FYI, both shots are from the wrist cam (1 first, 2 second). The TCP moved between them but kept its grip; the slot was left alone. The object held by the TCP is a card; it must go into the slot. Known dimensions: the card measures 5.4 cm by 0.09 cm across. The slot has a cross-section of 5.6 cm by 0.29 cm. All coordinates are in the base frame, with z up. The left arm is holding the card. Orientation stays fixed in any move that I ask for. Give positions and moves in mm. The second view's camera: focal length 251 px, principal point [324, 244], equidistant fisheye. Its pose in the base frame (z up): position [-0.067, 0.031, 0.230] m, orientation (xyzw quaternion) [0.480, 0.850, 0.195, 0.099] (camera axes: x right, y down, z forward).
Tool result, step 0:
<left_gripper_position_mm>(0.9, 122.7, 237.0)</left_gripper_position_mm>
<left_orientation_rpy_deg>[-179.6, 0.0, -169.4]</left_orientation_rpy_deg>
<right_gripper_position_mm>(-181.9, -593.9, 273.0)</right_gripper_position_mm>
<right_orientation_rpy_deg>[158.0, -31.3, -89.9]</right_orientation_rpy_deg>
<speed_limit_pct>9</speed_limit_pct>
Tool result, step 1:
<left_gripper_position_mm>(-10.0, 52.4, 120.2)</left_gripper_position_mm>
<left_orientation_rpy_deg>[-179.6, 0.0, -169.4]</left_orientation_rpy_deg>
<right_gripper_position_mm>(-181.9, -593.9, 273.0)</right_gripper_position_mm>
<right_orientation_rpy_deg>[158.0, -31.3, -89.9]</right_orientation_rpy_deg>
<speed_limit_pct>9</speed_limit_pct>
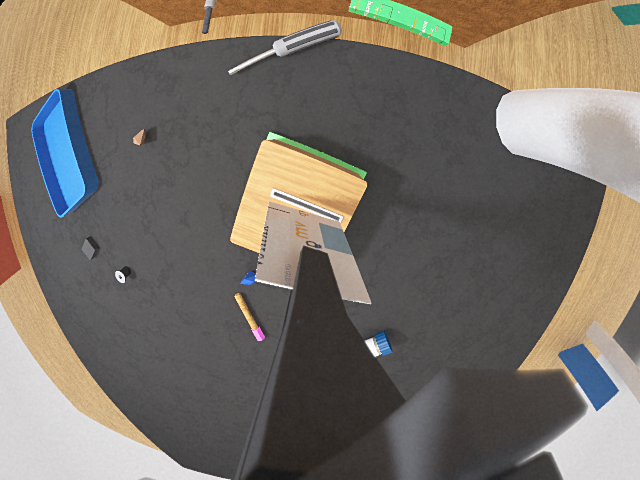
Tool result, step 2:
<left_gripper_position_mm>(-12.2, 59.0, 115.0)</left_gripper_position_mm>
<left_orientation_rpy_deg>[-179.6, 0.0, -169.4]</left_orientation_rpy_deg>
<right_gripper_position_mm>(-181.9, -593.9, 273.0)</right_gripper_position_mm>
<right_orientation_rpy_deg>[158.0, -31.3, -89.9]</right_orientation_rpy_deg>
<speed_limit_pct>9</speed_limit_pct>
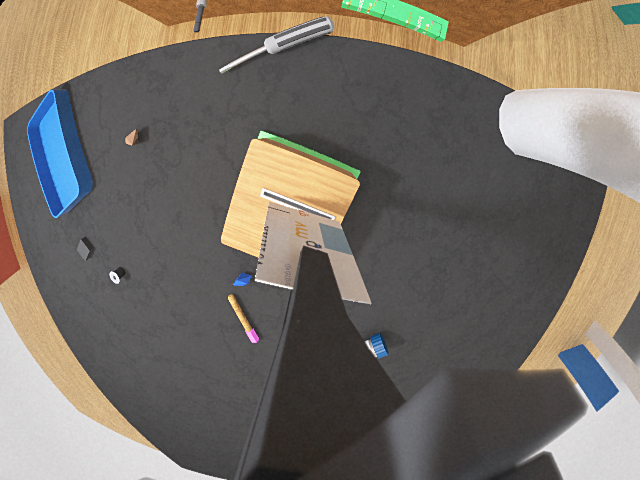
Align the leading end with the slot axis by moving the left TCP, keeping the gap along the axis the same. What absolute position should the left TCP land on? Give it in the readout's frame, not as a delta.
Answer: (-9.8, 53.2, 115.0)

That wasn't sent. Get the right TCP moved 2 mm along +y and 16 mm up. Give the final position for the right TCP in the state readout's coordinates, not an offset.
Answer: (-181.9, -591.9, 289.0)
